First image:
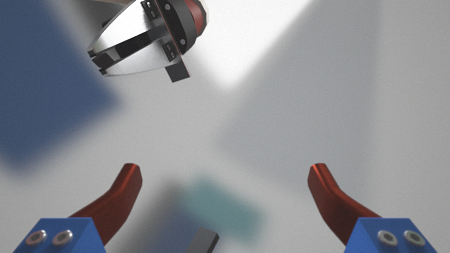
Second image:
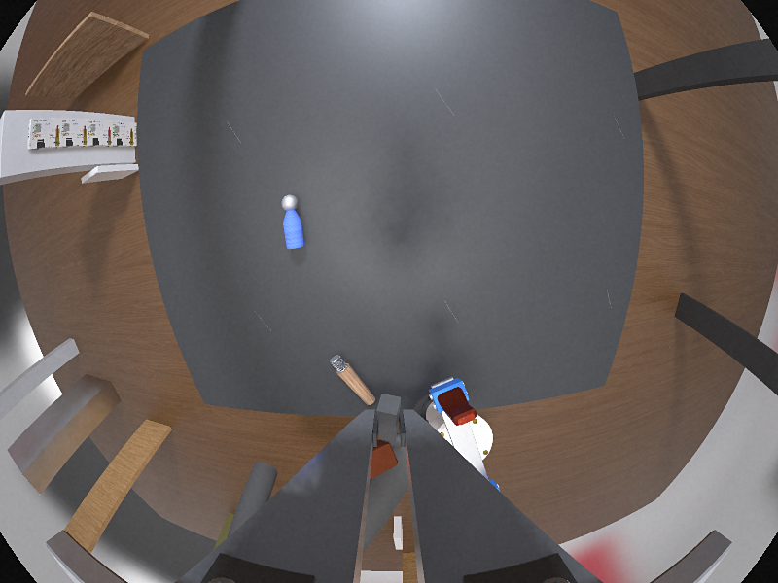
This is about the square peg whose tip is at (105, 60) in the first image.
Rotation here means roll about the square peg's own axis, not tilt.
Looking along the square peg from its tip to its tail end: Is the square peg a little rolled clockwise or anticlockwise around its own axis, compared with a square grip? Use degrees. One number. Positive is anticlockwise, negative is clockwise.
14
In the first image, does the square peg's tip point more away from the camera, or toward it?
Toward
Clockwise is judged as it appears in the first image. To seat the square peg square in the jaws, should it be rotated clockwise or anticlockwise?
Clockwise
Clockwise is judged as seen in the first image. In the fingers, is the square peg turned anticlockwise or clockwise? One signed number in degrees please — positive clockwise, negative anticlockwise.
-14
